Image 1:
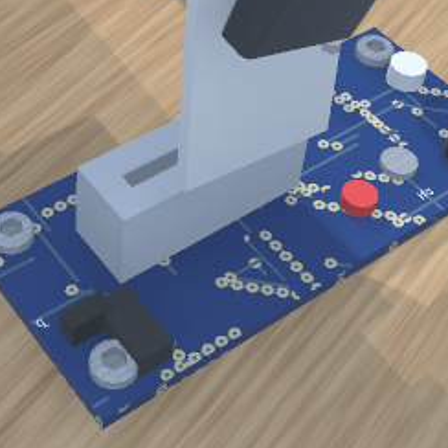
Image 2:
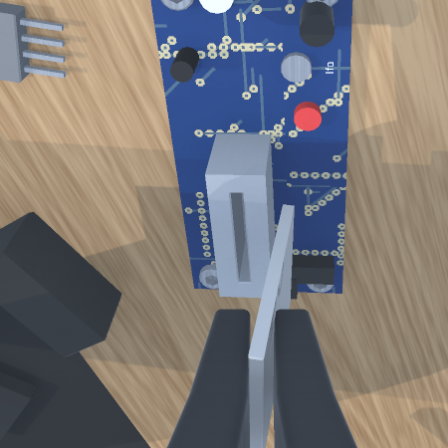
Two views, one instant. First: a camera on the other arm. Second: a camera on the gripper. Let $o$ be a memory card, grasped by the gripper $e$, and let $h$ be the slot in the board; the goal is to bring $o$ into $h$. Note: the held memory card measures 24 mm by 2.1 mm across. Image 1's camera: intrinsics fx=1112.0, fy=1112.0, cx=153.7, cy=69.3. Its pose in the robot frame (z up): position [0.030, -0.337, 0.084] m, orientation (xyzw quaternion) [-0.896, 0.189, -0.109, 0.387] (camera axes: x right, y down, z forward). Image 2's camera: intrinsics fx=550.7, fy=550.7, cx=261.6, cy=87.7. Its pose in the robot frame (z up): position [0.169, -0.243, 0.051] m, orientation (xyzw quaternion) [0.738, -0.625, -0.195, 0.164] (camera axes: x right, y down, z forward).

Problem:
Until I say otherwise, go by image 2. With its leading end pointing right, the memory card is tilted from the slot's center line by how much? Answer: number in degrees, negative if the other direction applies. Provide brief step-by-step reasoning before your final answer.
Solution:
Leading end at [287, 254]
30 mm back along its center line: [258, 402]
If it were straight, that would be at [278, 409]
The difference has a component of 20.7 px left
At about 6.96 px/mm, that's 20.7 / 6.96 = 3.0 mm
Its back end leans asin(3.0 / 30) = 6° that way, so its leading end points right
Answer: 6
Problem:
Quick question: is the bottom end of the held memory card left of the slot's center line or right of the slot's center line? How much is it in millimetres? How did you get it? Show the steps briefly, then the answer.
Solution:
Leading end at [287, 254], slot at [240, 240]
Gap along the axis ≈ 5.1 mm
Pushed straight in, it lands at [288, 235]
Its miss has a component of 46.4 px right
Scale that way ≈ 4.97 px/mm
Offset = 46.4 / 4.97 = 9.3 mm
Answer: right, 9.3 mm
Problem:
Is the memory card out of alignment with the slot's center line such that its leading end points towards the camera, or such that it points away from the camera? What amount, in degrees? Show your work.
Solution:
If it were straight, the memory card would be seen about 46° from end-on
It's seen about 44° from end-on
Its back end leans 46 - 44 = 2° towards the camera, so its leading end points away from the camera
Answer: away, 2 deg
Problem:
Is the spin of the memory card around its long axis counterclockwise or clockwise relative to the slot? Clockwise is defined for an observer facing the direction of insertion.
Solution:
clockwise
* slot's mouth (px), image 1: [197, 144]
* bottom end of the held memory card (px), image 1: [254, 156]
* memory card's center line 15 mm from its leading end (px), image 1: [263, 67]
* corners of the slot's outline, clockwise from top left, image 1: [122, 174], [257, 106], [267, 116], [132, 185]
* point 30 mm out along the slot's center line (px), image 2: [218, 380]
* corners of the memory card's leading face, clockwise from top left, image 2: [283, 203], [294, 205], [290, 299], [280, 298]
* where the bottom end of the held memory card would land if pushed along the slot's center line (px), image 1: [250, 181]
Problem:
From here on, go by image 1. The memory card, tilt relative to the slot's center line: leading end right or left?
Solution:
right
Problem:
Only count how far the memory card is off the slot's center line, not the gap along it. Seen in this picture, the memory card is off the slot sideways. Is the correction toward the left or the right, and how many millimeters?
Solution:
Toward the left, 8.0 mm
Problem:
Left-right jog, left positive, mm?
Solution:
8.0 mm
